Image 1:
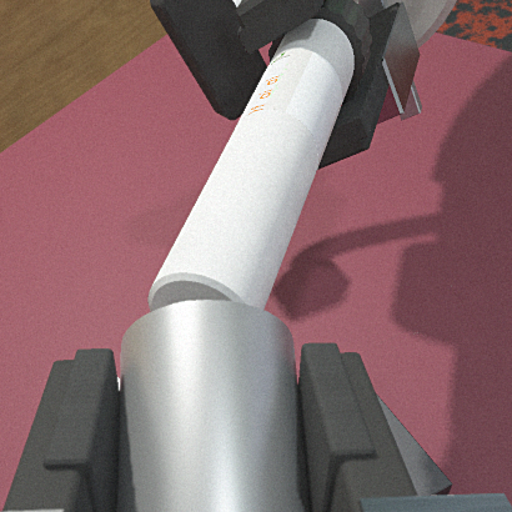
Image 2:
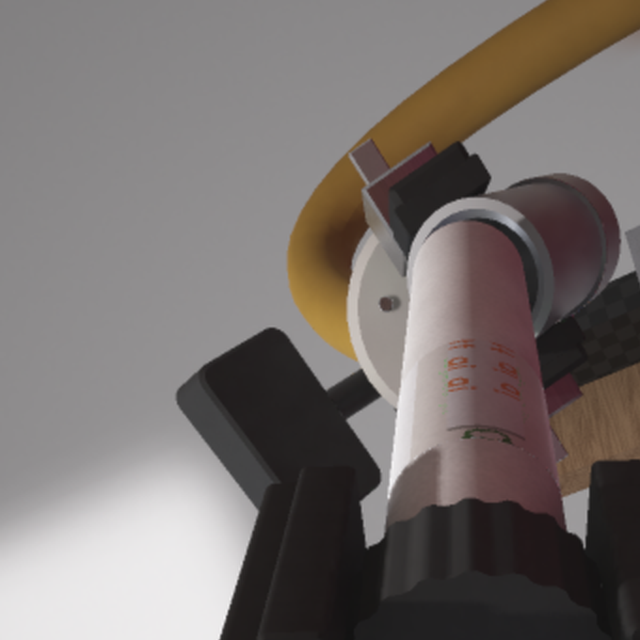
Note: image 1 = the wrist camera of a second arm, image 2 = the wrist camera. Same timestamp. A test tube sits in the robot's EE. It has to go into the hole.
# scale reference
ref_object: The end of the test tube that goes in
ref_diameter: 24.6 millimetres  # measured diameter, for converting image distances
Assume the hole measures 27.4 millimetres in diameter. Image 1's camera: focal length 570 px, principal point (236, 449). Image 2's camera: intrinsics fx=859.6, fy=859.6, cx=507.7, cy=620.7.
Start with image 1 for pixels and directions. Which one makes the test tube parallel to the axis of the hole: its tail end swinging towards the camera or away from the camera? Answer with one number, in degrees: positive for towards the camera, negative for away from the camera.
+9
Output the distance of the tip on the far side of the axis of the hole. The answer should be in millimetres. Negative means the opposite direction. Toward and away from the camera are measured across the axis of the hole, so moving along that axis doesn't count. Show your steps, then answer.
Image 1: tip at (199, 320), hole at (208, 351)
Image 2: tip at (468, 278), hole at (479, 283)
Let g be the gap along the axis, d the offset away from image 1's camera, and s the offset to the right in image 1
s ≈ -1.6 mm
In image 1 it looks 6.7 mm out along the axis: 0.86 g - 0.51 d = 6.7
In image 2 it looks 1.6 mm out along the axis: 0.34 g - 0.93 d - 0.15 s = 1.6
Solving: g = 8.8 mm, d = 1.8 mm
So: +1.8
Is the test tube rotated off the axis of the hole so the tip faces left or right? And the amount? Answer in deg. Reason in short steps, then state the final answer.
Tip at (199, 320)
50 mm back along its center line: (261, 183)
If it were straight, that would be at (194, 149)
The difference has a component of 66.7 px right
At about 3.91 px/mm, that's 66.7 / 3.91 = 17.1 mm
Its tail end leans asin(17.1 / 50) = 20° that way, so its tip points left
So: left, 20°
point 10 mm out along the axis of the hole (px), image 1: (206, 310)
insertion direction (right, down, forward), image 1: [0.05, 0.93, -0.35]
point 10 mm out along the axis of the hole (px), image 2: (465, 290)
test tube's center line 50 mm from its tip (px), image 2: (471, 377)
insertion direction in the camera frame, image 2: [0.28, -0.48, 0.83]
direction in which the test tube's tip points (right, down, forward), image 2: [-0.04, -0.66, 0.75]
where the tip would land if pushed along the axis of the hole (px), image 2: (480, 272)
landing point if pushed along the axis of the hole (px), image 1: (200, 355)
